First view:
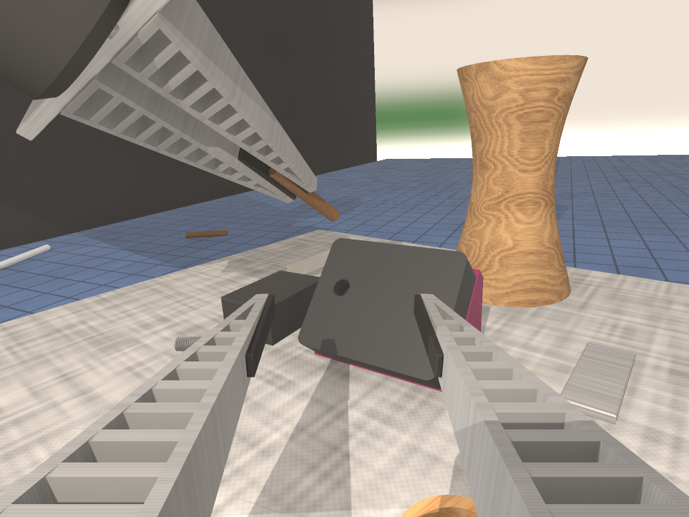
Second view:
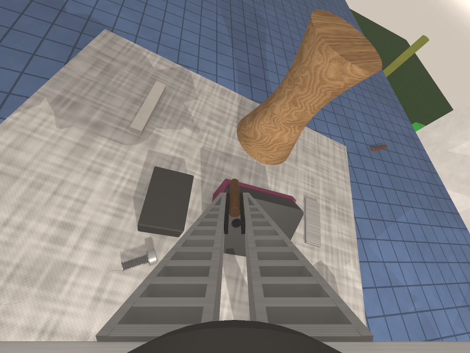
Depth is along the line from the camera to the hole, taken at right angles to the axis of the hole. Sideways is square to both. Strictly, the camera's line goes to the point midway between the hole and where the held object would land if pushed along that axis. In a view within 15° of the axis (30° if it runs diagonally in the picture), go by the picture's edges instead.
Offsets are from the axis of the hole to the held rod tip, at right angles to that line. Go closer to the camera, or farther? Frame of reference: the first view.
Closer.
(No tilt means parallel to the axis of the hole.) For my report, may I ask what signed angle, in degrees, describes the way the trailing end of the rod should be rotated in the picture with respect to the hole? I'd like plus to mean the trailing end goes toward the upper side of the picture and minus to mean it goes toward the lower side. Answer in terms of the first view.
+7°
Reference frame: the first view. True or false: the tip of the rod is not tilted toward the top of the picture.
False
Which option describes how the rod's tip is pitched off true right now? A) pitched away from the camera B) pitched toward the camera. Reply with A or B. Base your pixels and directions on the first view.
B
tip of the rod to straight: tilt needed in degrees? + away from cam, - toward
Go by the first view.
+8°
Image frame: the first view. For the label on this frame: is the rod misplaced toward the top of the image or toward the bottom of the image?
Top
